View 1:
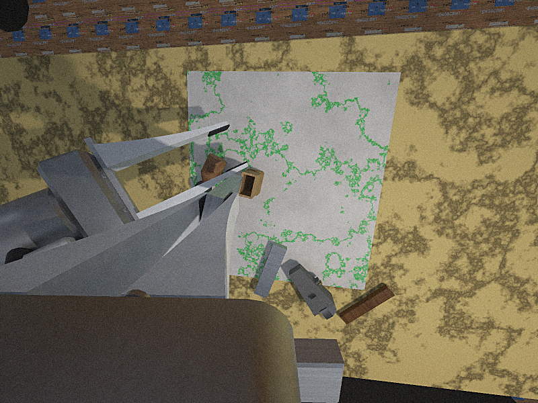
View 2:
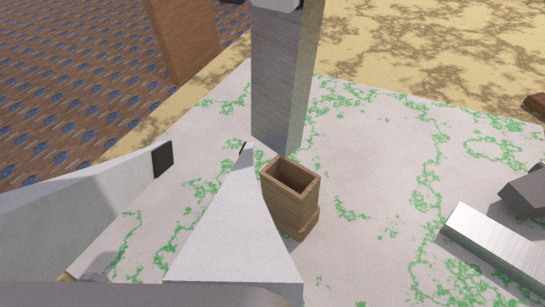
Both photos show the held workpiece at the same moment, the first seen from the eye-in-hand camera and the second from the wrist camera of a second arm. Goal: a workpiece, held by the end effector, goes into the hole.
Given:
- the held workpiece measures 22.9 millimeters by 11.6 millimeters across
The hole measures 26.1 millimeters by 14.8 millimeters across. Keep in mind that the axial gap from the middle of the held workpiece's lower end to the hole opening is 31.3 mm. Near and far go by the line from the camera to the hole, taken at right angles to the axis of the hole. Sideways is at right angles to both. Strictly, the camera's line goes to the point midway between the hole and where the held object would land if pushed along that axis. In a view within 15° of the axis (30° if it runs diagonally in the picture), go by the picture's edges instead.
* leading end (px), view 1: (235, 184)
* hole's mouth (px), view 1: (246, 185)
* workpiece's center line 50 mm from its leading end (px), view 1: (225, 195)
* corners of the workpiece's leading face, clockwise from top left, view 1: (233, 173), (243, 176), (237, 195), (228, 192)
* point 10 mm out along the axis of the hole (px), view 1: (245, 186)
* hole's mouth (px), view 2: (289, 174)
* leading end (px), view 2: (275, 141)
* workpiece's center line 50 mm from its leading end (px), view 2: (283, 39)
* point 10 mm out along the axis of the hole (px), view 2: (289, 163)
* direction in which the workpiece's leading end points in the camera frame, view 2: [-0.05, 0.71, 0.70]
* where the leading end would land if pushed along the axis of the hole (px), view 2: (277, 179)
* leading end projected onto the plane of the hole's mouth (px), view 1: (242, 181)
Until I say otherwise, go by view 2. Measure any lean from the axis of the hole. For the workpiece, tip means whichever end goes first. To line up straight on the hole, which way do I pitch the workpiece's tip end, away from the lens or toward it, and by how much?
Away from the lens, 3.4°
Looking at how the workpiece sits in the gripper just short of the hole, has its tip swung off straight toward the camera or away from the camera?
Its tip has swung 3.4° toward the camera.
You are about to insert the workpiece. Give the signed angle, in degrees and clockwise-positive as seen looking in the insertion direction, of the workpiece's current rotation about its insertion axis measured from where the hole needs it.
+3.9°
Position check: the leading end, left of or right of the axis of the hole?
left
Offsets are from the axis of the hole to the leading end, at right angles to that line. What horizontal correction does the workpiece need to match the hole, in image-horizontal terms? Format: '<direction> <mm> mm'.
right 7 mm
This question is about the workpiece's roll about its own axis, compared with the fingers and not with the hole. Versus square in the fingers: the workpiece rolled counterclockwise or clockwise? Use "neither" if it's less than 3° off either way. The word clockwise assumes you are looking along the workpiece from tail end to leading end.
clockwise
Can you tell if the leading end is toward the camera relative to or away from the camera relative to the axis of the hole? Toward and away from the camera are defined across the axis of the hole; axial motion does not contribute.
toward
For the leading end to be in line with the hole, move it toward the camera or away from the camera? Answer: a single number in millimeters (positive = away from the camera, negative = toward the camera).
3
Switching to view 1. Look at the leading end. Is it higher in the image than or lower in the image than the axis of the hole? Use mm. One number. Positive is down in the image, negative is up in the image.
-7
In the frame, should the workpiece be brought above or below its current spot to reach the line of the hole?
Below
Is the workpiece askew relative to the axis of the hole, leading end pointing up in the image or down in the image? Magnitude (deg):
up, 6.3°
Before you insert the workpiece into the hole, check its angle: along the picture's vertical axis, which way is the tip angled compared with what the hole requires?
Up
